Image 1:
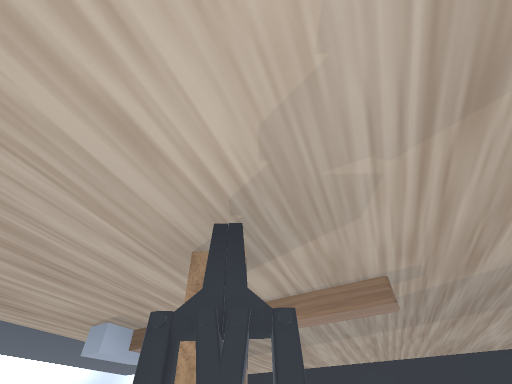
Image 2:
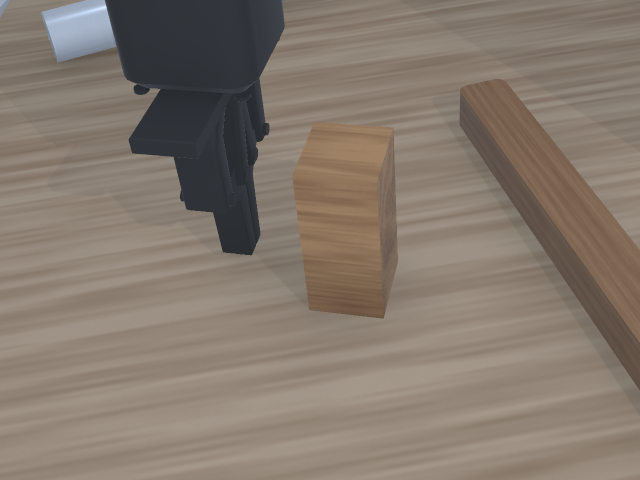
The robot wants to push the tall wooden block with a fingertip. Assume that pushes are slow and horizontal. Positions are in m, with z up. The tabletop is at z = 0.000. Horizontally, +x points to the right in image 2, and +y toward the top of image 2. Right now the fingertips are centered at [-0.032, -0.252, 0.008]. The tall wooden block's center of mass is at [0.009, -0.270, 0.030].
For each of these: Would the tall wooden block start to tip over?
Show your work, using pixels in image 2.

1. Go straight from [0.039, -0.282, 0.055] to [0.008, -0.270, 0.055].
Center of mass: [349, 222]
Path: [439, 181] to [339, 164]
The push is 0.055 m up, and the edge of the base is 0.014 m past the center of mass.
Tipping takes table friction over about 0.3, and most tables have more.
Answer: Yes
